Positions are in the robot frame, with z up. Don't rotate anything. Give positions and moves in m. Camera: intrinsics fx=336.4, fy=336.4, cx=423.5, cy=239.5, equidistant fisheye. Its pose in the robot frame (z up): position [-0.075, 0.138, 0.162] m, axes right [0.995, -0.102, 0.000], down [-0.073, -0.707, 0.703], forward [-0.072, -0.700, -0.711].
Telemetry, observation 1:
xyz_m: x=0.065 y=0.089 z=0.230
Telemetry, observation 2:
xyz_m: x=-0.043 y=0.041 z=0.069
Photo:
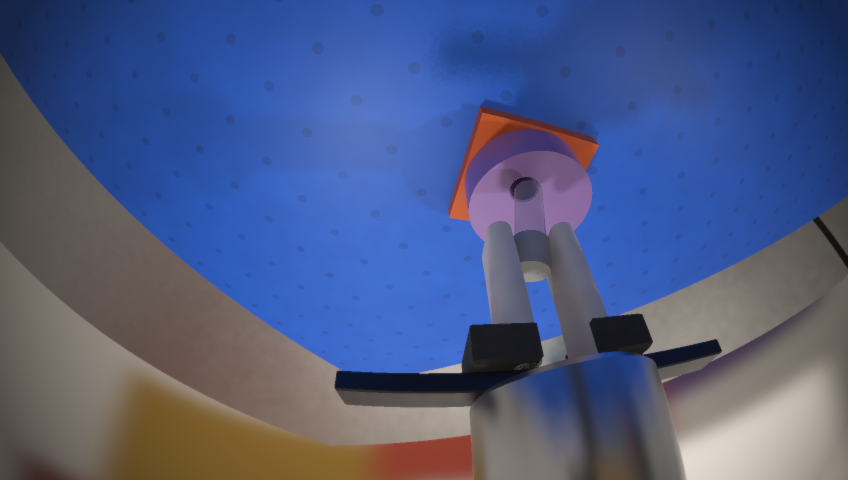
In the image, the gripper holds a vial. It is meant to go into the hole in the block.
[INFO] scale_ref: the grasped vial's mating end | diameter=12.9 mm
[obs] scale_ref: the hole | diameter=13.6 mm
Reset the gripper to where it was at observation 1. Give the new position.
x=0.065 y=0.089 z=0.230
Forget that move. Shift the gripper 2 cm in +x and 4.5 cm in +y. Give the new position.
x=-0.023 y=0.086 z=0.069
